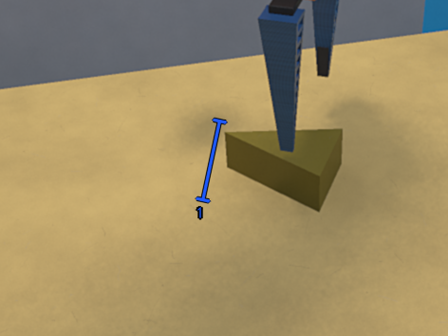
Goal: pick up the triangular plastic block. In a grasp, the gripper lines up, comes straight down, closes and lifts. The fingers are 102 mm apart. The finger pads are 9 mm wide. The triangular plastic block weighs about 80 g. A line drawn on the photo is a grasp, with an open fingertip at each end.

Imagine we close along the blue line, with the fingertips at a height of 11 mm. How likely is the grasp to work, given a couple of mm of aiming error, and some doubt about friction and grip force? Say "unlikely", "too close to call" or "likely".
unlikely
